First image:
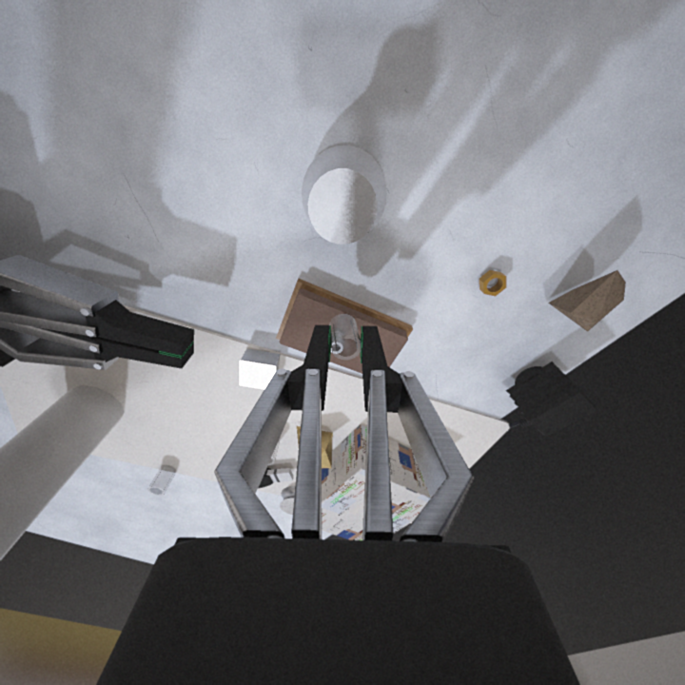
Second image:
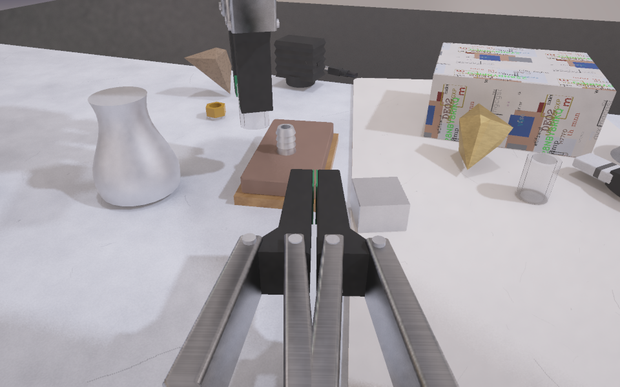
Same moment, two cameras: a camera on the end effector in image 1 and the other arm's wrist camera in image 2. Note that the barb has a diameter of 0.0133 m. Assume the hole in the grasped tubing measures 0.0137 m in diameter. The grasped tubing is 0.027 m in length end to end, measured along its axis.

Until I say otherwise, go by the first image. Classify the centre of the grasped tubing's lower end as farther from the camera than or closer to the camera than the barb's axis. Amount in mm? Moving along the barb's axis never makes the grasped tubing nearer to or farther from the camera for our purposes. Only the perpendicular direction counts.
Closer, 19.7 mm
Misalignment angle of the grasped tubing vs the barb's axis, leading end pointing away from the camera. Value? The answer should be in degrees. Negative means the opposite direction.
-0.8
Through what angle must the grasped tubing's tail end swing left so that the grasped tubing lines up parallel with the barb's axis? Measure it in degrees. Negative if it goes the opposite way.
6.2
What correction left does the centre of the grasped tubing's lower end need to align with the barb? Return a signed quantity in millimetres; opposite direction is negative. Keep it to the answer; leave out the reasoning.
4.1
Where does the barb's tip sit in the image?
(335, 347)
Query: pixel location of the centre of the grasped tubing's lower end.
(342, 325)
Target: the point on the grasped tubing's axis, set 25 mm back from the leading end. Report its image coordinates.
(346, 345)
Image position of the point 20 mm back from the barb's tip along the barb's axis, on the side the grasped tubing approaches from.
(334, 364)
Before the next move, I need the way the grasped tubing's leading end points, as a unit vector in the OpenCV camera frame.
[-0.09, -0.55, 0.83]
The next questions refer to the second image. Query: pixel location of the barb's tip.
(285, 126)
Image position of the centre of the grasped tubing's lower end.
(255, 125)
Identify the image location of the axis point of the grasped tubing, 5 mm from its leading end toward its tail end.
(254, 118)
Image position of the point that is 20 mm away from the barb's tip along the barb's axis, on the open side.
(284, 97)
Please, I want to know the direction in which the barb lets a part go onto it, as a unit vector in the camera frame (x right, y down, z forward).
[0.00, 0.84, 0.55]
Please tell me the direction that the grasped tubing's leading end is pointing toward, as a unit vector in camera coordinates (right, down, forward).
[0.01, 0.89, 0.45]
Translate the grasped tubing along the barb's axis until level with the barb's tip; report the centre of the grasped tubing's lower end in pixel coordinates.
(255, 126)
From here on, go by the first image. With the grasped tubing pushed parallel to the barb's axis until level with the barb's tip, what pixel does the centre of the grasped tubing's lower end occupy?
(342, 324)
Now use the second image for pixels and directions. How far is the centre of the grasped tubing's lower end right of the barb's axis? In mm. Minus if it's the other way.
-20.0
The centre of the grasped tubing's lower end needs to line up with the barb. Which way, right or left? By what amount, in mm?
Right, 20.0 mm
